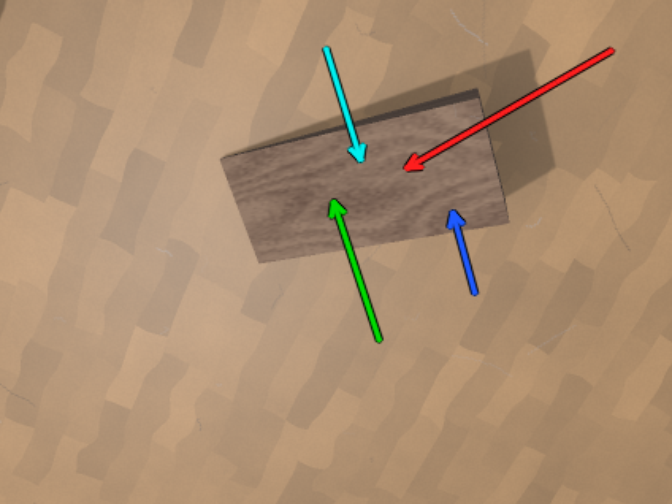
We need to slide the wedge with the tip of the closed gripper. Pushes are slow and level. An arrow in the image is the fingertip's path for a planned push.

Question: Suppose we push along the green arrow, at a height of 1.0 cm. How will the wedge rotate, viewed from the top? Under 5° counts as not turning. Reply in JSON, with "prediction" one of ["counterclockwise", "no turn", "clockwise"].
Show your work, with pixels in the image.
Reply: The push goes from (379, 340) to (333, 202).
In the image, it goes mostly up.
The center of mass is at (396, 175).
The push's line passes left of the center of mass.
Pushing up, left of the center of mass, turns it clockwise.
Answer: {"prediction": "clockwise"}
